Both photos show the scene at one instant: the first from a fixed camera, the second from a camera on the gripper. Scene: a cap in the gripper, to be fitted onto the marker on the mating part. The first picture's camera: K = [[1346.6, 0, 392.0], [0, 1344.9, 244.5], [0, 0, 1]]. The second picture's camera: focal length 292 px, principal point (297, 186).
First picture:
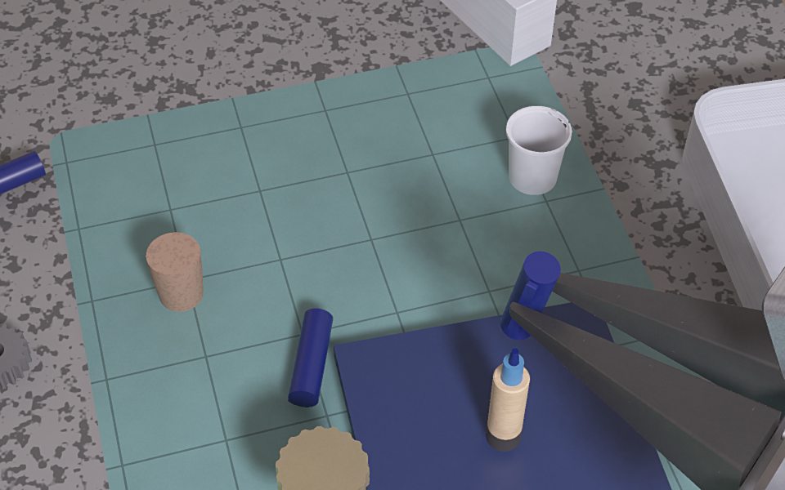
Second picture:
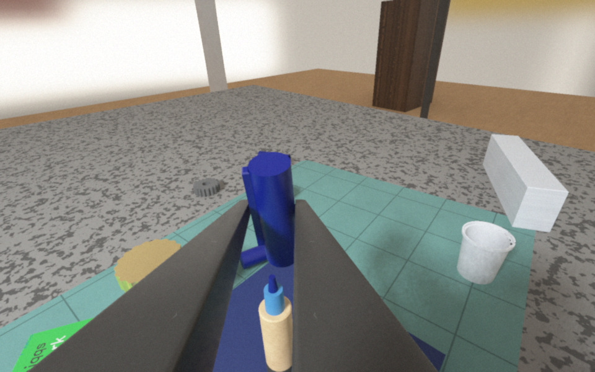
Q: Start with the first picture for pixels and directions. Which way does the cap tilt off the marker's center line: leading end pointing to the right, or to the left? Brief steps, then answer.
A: Leading end at (517, 324)
30 mm back along its center line: (532, 289)
If it were straight, that would be at (523, 281)
The difference has a component of 10.5 px to the right
At about 2.56 px/mm, that's 10.5 / 2.56 = 4.1 mm
Its tail end leans asin(4.1 / 30) = 8° that way, so its leading end points to the left
So: left
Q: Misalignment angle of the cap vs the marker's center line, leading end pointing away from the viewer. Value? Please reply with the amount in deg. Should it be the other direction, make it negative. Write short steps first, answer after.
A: If it were straight, the cap would be seen about 35° from end-on
It's seen about 30° from end-on
Its tail end leans 35 - 30 = 5° toward the viewer, so its leading end points away from the viewer
So: 5
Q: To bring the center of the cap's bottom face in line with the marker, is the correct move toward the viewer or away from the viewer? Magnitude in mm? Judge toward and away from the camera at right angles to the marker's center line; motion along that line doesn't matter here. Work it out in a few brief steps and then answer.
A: The first picture: leading end at (517, 324), marker at (515, 351)
The second picture: leading end at (283, 254), marker at (271, 276)
Let g be the gap along the axis, d the offset away from the first picture's camera, and s the offset to the right in the first picture
s ≈ -0.6 mm
In the first picture it looks 10.8 mm out along the axis: 0.56 g + 0.83 d = 10.8
In the second picture it looks 5.8 mm across the axis (right is positive): 0.96 d + 0.29 s = 5.8
Solving: g = 10.1 mm, d = 6.2 mm
So: toward, 6.2 mm
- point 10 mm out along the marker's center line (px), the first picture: (517, 337)
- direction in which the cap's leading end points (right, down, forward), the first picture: [-0.12, 0.51, 0.85]
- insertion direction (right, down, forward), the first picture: [-0.01, 0.62, 0.78]
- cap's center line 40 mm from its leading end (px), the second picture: (271, 180)
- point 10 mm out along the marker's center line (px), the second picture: (270, 259)
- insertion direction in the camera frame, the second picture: [0.04, 0.88, 0.48]
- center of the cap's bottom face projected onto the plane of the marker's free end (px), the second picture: (284, 270)
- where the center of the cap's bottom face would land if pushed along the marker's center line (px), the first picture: (515, 338)
